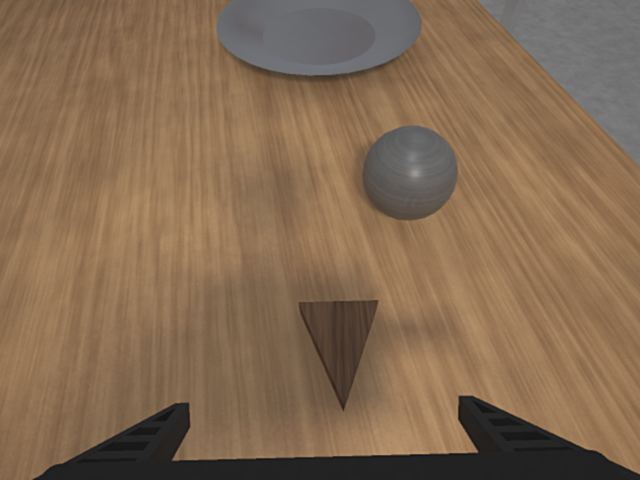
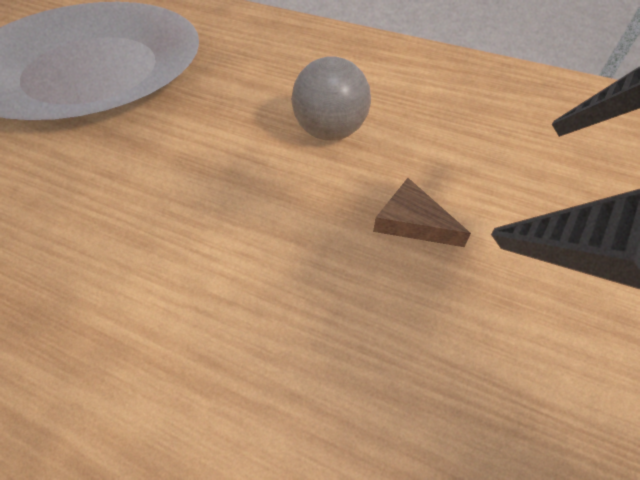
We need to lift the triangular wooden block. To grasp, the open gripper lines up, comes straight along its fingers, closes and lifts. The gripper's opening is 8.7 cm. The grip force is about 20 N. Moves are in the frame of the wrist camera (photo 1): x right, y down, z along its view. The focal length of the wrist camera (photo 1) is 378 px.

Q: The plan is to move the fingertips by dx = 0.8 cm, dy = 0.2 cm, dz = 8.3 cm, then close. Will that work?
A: Yes

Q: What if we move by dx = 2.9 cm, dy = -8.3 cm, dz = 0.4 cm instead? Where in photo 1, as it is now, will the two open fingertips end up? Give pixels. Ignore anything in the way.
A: (281, 160) and (542, 154)

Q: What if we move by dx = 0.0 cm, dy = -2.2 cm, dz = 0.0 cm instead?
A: (189, 348) and (458, 341)

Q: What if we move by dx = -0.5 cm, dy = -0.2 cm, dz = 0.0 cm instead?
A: (173, 408) and (442, 401)

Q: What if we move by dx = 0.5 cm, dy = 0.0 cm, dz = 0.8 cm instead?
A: (211, 403) and (462, 397)

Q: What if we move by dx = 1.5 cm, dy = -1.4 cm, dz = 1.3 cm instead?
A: (243, 357) and (486, 351)

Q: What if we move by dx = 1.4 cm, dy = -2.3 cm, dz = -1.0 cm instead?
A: (226, 353) and (519, 346)

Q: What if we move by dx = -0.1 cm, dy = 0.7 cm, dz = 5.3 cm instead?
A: (226, 377) and (414, 372)
